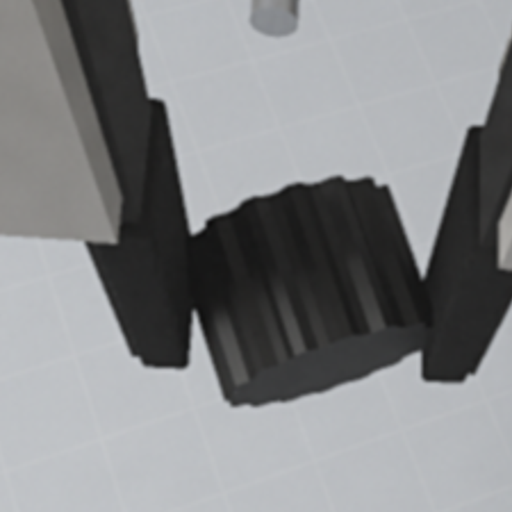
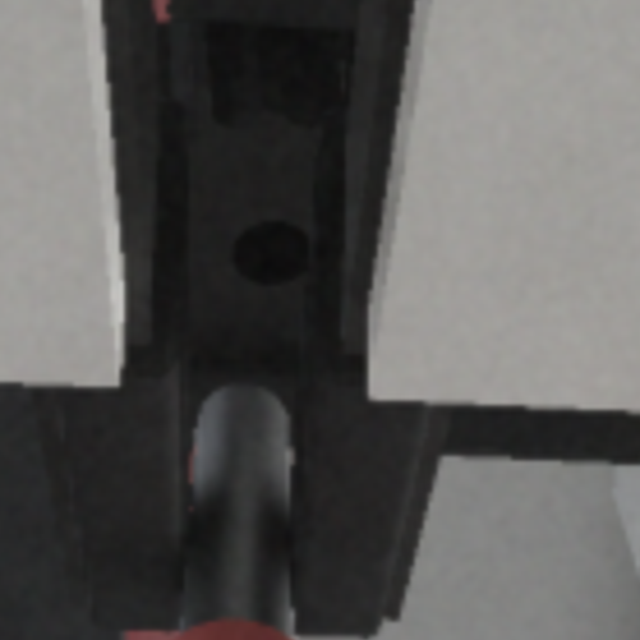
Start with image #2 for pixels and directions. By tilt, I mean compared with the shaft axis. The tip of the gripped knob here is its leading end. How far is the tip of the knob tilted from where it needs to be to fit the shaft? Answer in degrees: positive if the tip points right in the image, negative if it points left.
+4.6°
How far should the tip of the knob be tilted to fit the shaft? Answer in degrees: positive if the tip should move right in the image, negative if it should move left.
-4.6°
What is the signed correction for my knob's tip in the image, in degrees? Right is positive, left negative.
-4.6°
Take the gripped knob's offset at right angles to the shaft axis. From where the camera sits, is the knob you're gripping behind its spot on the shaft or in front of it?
In front
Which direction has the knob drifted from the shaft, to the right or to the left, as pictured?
It has drifted to the right.
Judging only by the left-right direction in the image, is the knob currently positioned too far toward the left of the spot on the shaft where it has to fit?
No
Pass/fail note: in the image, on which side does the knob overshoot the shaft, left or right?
Right
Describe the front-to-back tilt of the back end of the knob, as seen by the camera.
Leaning toward the camera
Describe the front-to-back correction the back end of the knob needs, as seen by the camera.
Leaning away from the camera
